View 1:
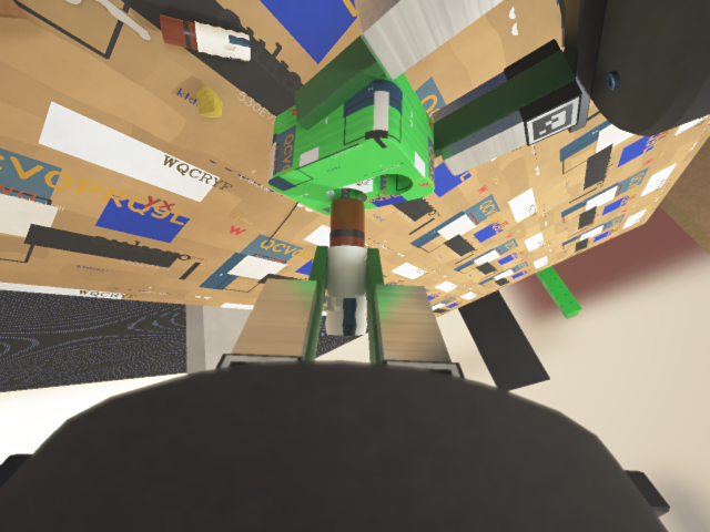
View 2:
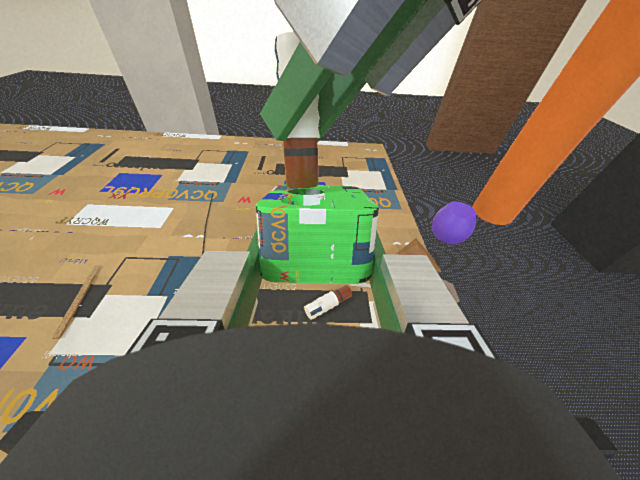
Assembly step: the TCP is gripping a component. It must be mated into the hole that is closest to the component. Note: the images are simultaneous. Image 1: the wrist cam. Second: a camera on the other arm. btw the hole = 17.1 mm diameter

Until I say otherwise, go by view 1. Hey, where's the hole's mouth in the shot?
(347, 197)
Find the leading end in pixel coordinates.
(347, 204)
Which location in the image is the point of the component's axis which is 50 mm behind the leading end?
(346, 320)
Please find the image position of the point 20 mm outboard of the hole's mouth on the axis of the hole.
(345, 241)
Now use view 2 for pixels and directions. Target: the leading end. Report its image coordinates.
(302, 185)
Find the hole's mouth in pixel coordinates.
(305, 191)
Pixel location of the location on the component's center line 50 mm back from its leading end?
(296, 56)
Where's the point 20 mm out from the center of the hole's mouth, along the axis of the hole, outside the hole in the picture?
(306, 145)
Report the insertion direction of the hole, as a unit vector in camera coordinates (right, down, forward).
[-0.02, 0.94, 0.35]
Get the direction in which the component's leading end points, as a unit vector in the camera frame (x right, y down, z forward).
[0.02, 0.93, 0.36]
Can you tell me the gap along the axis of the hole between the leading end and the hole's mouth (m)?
0.002 m
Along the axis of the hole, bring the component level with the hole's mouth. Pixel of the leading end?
(302, 191)
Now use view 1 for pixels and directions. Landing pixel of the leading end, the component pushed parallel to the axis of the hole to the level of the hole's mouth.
(348, 199)
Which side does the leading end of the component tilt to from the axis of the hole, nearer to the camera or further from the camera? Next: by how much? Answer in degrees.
Nearer, 2°
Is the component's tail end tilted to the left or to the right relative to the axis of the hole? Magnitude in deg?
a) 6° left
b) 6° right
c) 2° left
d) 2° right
d
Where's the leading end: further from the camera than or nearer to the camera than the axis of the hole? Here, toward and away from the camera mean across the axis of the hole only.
Further
